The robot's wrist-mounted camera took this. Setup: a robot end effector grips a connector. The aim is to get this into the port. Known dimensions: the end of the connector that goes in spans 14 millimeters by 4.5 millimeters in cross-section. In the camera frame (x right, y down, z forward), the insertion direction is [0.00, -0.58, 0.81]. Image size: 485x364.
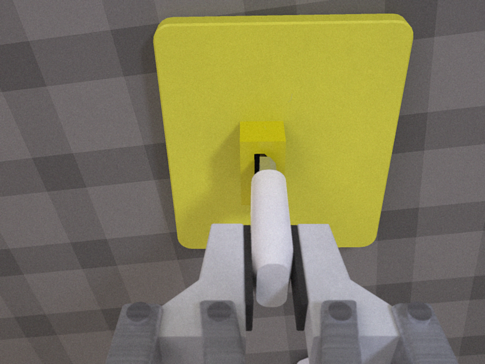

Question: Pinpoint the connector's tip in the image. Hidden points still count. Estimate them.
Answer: x=266, y=177
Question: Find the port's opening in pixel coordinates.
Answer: x=262, y=174
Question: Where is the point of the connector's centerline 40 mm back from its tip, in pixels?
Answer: x=272, y=281
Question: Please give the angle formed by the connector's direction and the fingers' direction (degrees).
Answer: 3 degrees
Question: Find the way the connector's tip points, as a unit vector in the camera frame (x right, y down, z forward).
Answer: [0.01, -0.58, 0.82]
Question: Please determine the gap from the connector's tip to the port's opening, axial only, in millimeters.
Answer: 2.1 mm
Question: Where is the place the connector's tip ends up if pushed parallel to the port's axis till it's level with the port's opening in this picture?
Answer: x=266, y=173
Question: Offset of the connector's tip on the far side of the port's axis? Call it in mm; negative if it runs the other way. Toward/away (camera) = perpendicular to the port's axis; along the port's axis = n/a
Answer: -0.5
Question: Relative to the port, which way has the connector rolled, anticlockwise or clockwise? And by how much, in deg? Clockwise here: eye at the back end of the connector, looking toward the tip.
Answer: Clockwise, 2 degrees
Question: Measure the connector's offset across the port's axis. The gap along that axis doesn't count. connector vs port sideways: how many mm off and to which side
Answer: 1.2 mm, right
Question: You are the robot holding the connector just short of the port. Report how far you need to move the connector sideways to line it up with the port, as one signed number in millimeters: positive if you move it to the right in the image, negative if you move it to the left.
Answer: -1.2 mm
